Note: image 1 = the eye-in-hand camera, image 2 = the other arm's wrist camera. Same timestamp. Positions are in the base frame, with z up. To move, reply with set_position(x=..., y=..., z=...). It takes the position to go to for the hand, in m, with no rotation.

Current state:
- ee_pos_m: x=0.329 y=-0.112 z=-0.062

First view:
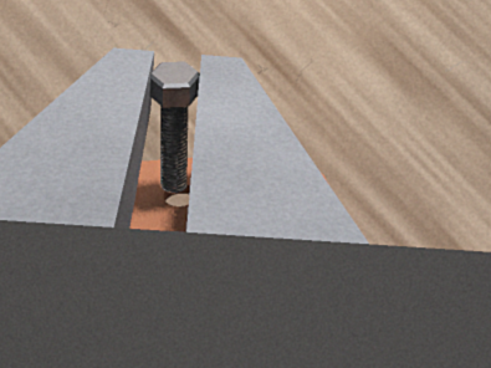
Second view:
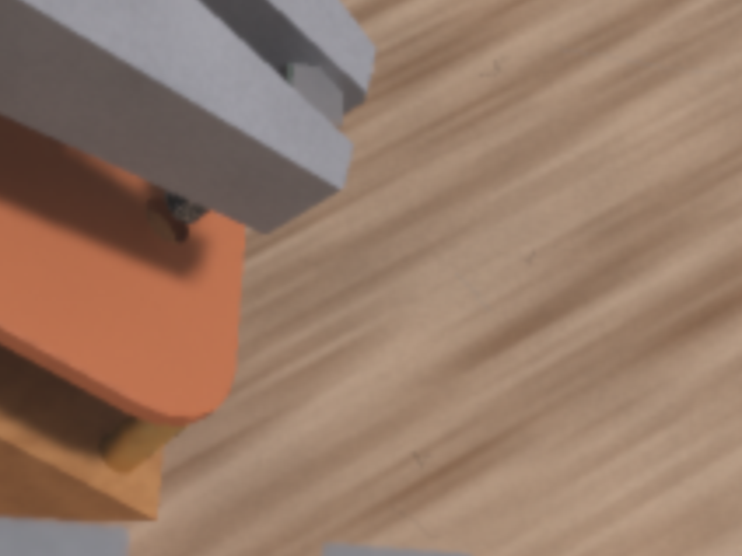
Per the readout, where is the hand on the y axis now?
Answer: -0.112
